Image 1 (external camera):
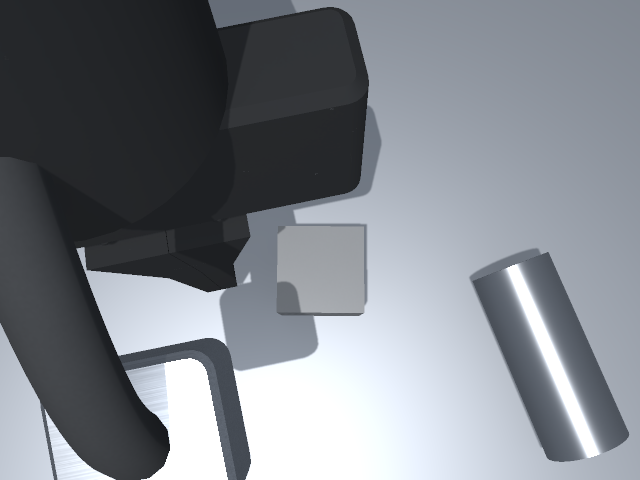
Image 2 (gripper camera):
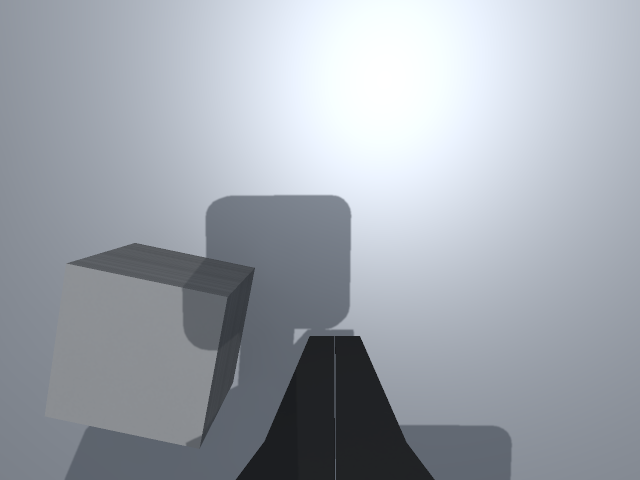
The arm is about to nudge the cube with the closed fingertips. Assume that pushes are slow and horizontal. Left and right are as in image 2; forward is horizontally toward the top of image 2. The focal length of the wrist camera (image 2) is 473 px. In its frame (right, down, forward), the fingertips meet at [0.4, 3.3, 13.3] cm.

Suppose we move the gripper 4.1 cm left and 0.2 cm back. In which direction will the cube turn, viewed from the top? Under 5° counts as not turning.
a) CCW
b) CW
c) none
b

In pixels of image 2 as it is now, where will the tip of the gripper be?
[189, 361]

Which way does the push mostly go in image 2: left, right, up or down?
left

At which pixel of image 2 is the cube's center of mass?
[163, 332]

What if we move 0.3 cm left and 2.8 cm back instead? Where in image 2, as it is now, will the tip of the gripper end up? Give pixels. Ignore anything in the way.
[325, 451]
